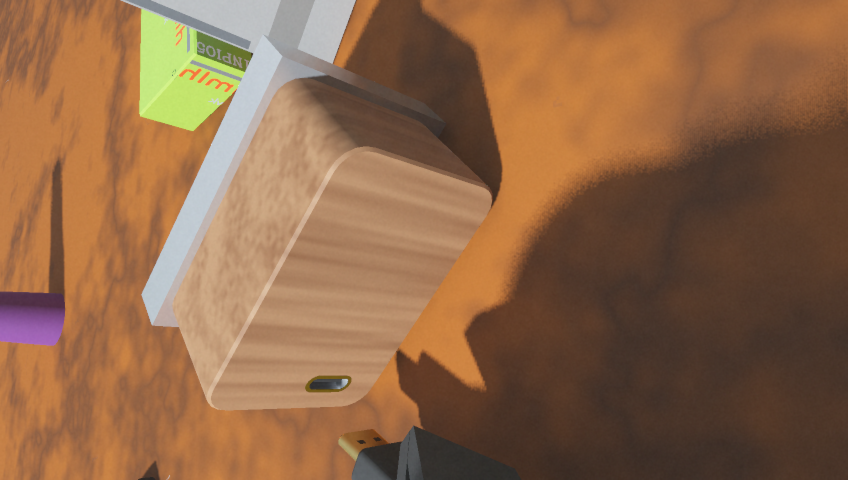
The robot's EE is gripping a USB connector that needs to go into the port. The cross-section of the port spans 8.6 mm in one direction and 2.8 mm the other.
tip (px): [356, 436]
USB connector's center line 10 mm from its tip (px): [391, 469]
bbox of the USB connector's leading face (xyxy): [337, 428, 374, 444]
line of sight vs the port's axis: 56°
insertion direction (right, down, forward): [-0.50, -0.59, 0.64]
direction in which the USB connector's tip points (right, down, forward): [-0.65, -0.34, 0.68]
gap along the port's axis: 12.0 mm
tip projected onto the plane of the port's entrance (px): [328, 386]

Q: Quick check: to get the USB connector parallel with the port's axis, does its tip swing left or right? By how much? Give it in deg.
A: 14° right

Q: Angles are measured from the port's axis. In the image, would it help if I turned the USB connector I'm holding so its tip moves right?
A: Yes

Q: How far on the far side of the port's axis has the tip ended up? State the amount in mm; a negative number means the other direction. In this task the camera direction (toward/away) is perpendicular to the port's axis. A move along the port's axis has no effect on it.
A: 0.9

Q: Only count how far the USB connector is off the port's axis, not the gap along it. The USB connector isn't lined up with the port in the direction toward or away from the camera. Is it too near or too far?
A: Too far

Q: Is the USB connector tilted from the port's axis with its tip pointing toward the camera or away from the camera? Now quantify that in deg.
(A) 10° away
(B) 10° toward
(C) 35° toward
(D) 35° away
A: A

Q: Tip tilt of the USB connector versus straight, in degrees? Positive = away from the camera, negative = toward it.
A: +10°
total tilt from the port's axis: 17°
